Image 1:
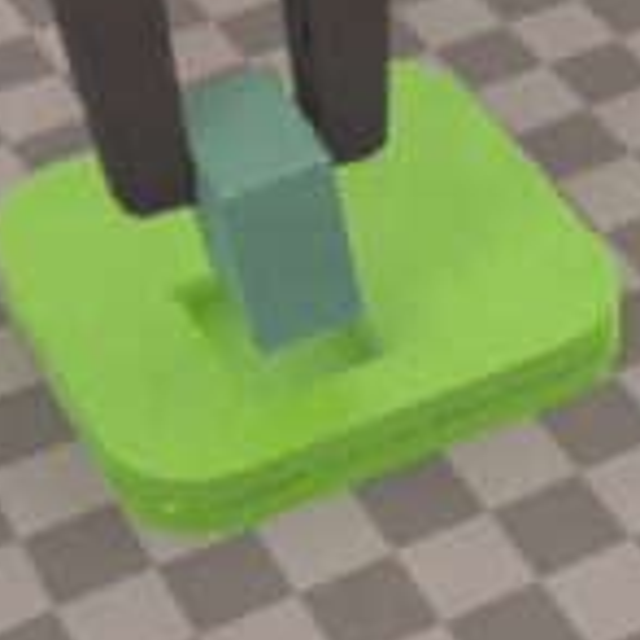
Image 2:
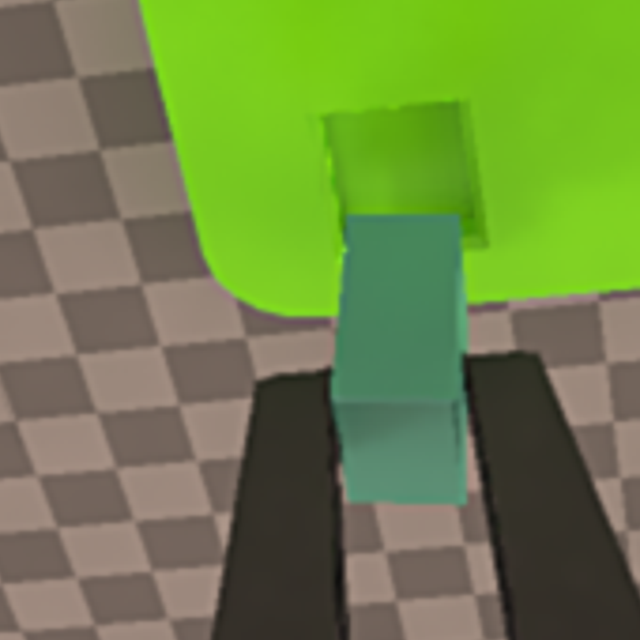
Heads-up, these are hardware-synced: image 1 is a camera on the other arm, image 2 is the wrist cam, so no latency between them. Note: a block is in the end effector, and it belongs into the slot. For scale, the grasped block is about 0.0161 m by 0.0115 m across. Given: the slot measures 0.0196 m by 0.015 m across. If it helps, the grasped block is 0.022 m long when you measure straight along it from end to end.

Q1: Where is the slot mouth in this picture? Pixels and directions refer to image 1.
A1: (277, 320)
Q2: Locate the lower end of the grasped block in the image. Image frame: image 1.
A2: (285, 287)
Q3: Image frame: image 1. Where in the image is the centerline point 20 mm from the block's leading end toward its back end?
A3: (248, 144)
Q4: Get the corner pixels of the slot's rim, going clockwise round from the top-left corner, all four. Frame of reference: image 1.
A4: (179, 291), (304, 246), (379, 349), (248, 399)
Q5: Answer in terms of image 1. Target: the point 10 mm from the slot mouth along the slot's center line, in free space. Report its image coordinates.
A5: (265, 248)
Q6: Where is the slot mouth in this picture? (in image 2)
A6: (400, 183)
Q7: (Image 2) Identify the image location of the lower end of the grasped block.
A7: (408, 264)
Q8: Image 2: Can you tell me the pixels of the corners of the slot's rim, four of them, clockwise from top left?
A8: (318, 121), (459, 107), (478, 242), (344, 255)
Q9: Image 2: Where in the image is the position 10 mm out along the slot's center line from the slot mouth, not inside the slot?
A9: (404, 252)
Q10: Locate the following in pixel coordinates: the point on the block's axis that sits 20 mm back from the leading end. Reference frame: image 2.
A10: (400, 433)
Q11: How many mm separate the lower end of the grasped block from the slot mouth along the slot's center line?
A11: 8 mm
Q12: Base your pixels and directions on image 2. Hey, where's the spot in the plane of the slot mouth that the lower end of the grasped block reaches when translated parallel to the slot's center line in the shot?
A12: (405, 212)
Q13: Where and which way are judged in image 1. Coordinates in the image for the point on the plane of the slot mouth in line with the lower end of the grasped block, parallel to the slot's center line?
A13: (293, 342)
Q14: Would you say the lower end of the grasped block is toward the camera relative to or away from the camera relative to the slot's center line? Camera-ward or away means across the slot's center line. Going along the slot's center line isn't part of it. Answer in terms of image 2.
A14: away
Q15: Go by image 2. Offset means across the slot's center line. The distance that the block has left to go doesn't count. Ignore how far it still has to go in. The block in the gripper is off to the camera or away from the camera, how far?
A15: Away from the camera, 4 mm.
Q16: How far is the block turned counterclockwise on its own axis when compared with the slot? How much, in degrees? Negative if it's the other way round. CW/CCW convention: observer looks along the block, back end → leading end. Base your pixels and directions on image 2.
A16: -3
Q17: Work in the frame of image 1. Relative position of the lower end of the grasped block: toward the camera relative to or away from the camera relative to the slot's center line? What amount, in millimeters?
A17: toward, 4 mm
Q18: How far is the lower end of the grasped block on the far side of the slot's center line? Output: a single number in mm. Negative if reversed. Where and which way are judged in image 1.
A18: -4
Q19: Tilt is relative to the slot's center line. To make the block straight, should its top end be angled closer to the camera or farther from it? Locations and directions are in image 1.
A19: It should be angled farther from the camera.
